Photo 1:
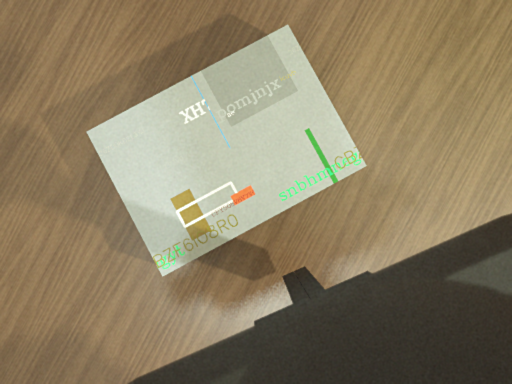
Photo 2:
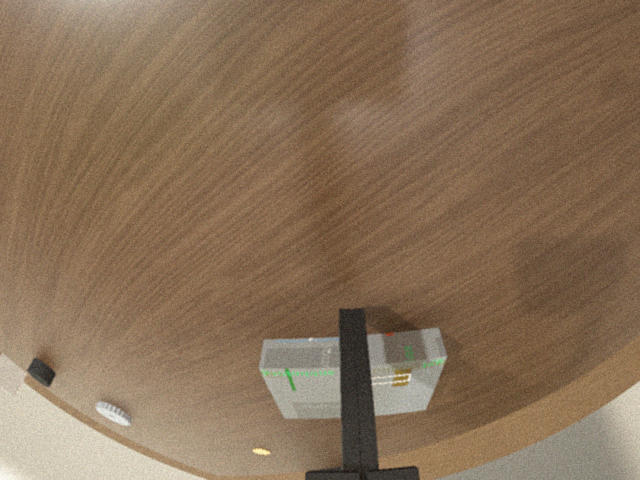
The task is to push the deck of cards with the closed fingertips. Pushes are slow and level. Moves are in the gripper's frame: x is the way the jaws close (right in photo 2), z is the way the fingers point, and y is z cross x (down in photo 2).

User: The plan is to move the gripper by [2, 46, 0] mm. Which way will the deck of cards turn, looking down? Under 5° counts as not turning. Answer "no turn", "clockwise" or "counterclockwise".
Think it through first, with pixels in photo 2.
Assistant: The push goes from [350, 315] to [349, 369].
In photo 2, it goes mostly down.
The center of mass is at [353, 381].
The push's line passes through the center of mass.
Pushing down, through the center of mass, slides it with almost no turn.
Answer: no turn
